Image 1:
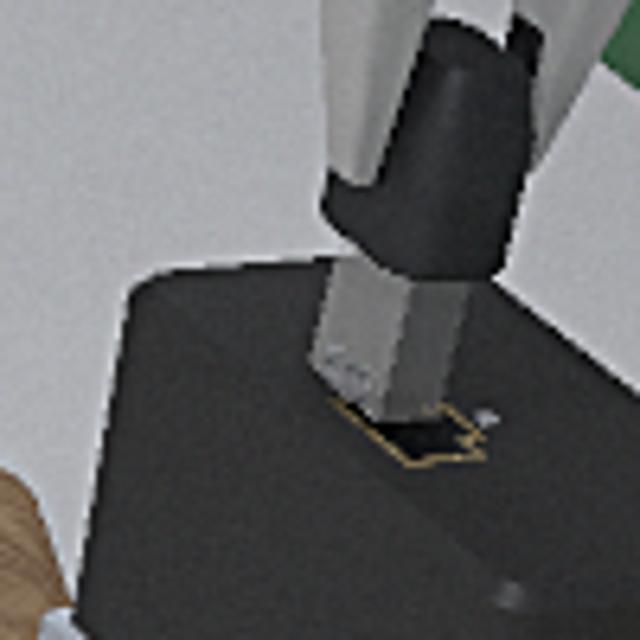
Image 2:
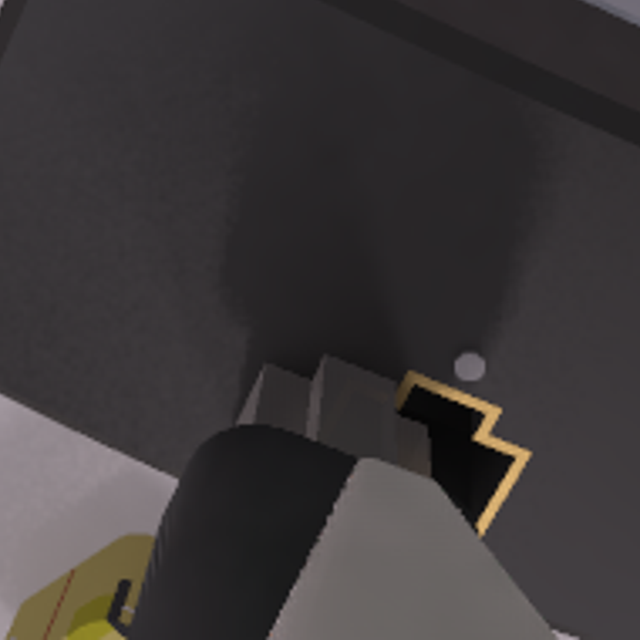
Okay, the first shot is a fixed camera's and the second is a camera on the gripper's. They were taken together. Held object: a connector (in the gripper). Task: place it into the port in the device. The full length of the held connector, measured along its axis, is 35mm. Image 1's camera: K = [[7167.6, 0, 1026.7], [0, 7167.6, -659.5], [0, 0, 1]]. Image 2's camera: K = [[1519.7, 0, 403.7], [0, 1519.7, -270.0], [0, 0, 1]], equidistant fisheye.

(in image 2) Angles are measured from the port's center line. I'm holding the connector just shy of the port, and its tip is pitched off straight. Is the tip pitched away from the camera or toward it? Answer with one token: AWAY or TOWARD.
AWAY
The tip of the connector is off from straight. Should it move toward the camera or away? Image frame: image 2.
toward
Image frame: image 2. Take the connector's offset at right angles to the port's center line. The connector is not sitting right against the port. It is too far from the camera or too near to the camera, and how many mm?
Too near to the camera, by 2.0 mm.
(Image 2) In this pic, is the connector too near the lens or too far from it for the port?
Too near
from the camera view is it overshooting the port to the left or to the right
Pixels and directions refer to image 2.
to the left
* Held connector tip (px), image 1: (371, 395)
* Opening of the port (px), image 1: (407, 429)
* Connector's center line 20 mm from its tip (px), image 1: (422, 193)
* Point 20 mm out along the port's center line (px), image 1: (446, 225)
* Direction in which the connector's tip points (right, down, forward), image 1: [-0.25, 0.94, 0.22]
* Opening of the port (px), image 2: (413, 463)
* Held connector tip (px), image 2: (327, 433)
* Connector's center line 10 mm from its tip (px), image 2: (321, 502)
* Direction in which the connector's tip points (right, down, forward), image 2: [-0.01, 0.01, 1.00]
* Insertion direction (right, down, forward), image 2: [0.03, -0.03, 1.00]
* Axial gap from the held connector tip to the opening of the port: 0.05 cm
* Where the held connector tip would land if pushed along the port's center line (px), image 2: (328, 430)
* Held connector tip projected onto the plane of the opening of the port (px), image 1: (370, 400)
